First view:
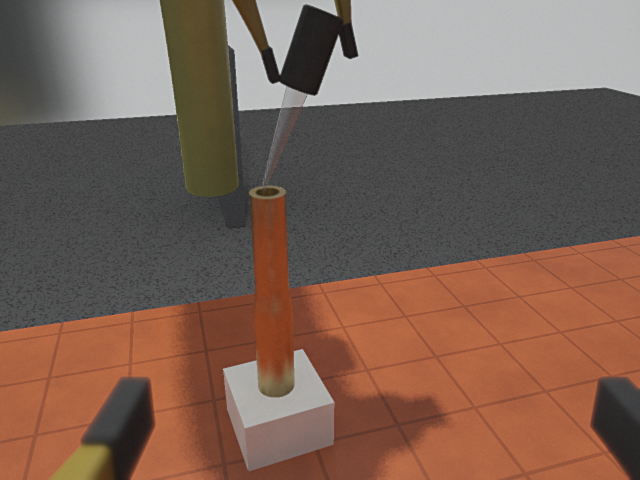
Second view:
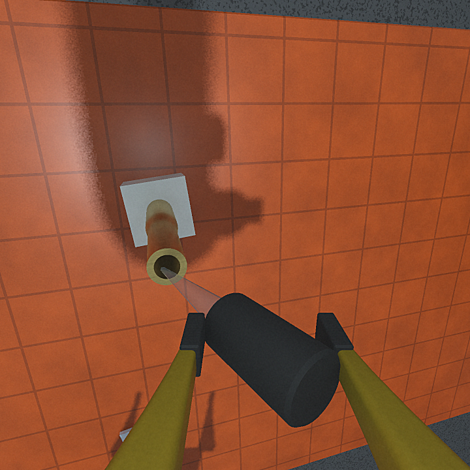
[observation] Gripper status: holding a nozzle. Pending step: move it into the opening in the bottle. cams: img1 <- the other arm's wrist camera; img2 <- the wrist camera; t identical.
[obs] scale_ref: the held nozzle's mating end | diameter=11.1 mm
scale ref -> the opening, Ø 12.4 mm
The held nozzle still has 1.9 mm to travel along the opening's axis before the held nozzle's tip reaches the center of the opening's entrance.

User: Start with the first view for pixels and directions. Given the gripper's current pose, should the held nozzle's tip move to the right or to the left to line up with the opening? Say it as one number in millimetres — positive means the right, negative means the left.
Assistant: 2.1
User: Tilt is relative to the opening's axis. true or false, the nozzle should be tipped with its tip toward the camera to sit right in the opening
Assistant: false
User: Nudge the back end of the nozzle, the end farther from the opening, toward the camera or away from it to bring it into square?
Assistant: Toward the camera
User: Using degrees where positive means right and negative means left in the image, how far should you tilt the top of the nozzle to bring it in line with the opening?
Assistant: -20.8°
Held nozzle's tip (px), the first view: (263, 188)
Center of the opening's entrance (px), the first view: (267, 192)
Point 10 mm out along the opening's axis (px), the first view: (266, 173)
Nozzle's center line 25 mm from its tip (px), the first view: (278, 143)
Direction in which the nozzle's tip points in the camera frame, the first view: [-0.35, 0.88, 0.33]
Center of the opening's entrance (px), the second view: (167, 267)
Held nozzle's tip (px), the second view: (162, 269)
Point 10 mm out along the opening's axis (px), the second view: (168, 275)
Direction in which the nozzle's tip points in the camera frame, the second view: [-0.59, -0.23, 0.78]
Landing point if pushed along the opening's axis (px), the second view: (162, 267)
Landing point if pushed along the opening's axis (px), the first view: (263, 192)
